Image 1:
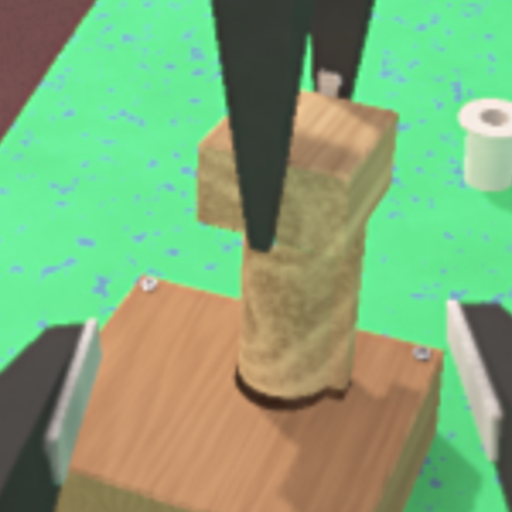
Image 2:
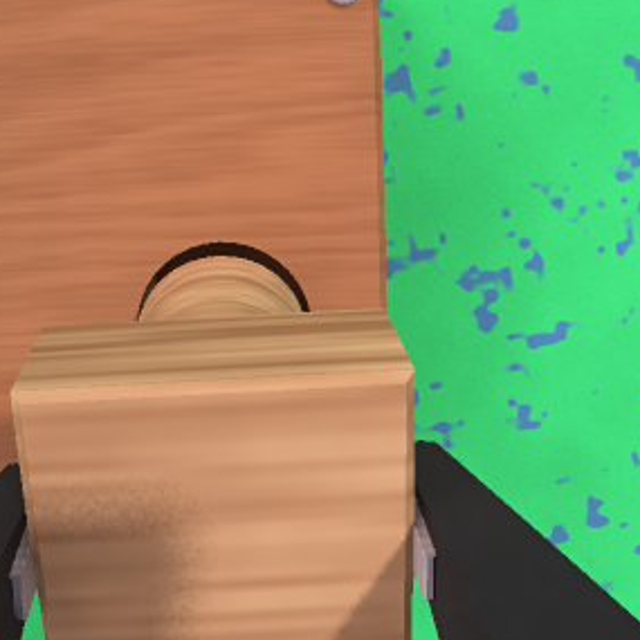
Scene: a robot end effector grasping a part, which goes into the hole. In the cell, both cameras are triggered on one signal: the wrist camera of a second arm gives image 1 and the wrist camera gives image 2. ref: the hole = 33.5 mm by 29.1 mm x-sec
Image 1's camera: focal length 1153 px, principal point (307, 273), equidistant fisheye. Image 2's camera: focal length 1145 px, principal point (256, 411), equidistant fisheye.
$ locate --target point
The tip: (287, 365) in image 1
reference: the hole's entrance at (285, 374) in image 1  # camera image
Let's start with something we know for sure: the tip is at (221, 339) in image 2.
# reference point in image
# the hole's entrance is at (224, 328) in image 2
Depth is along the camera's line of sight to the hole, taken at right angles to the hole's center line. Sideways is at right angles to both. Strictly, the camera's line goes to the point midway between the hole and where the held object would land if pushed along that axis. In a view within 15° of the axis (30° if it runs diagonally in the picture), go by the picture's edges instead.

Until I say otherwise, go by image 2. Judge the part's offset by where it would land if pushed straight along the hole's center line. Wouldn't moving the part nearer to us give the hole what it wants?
Yes

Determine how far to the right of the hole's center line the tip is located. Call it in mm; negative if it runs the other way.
0

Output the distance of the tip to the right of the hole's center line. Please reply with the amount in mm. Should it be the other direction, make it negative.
0

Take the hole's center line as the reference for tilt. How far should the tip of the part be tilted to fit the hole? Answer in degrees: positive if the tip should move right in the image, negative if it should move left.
+6.2°

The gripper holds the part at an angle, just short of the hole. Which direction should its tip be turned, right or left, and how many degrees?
Right, 6.2 degrees
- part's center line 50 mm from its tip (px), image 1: (296, 215)
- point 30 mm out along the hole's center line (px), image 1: (282, 295)
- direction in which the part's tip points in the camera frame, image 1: [-0.06, 0.82, 0.57]
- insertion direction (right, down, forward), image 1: [0.01, 0.77, 0.64]
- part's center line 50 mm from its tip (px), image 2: (222, 461)
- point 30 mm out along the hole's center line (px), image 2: (201, 384)
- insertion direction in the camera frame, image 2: [0.08, -0.33, 0.94]
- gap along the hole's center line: 4 mm
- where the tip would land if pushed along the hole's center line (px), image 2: (224, 332)
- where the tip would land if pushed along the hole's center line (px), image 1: (287, 375)

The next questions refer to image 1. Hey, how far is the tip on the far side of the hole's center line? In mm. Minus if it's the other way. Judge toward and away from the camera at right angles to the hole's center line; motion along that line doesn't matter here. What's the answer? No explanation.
0

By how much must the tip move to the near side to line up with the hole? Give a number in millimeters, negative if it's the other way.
0
